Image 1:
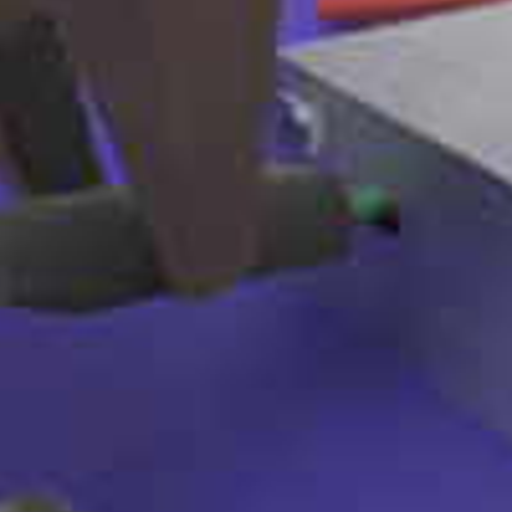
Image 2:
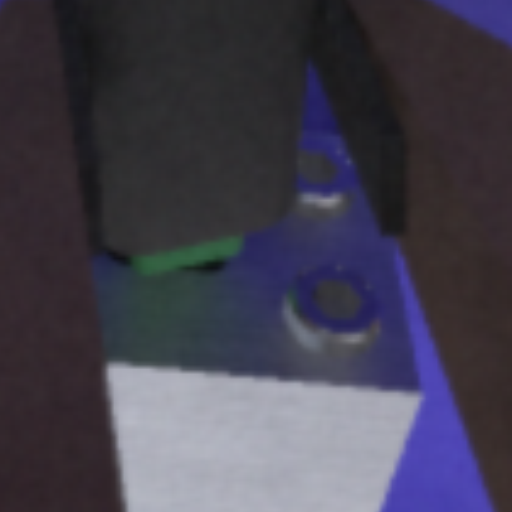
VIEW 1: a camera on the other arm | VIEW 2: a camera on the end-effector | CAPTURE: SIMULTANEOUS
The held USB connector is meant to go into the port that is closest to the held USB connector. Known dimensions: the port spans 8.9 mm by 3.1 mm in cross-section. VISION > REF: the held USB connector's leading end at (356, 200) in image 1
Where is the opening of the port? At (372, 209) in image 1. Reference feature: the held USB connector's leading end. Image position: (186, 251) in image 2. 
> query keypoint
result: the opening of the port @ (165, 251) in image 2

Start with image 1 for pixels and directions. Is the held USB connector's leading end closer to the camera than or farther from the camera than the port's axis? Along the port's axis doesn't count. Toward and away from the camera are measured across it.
farther

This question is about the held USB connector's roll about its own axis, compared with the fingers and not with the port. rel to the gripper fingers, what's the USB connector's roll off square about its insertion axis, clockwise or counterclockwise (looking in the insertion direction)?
counterclockwise

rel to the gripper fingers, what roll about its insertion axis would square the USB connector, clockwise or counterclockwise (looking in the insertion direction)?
clockwise

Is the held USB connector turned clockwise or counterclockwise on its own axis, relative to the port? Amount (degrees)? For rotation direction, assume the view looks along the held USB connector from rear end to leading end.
counterclockwise, 15°

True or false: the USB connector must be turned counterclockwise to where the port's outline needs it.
False

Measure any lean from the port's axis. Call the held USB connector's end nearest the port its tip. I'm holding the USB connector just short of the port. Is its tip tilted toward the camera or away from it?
Away from the camera.

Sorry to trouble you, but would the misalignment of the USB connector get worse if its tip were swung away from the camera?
Yes

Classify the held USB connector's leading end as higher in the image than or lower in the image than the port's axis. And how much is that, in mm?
higher, 1.1 mm

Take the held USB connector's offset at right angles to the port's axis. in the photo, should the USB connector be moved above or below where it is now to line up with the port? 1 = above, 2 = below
2
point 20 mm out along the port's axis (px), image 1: (180, 259)
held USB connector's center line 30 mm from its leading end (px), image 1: (90, 248)
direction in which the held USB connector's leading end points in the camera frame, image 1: [0.78, -0.10, 0.61]
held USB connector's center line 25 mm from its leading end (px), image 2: (193, 30)
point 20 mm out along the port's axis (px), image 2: (212, 49)
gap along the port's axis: 0.8 mm
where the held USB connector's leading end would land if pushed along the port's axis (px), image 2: (184, 259)
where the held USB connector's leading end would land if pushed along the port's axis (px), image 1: (364, 198)
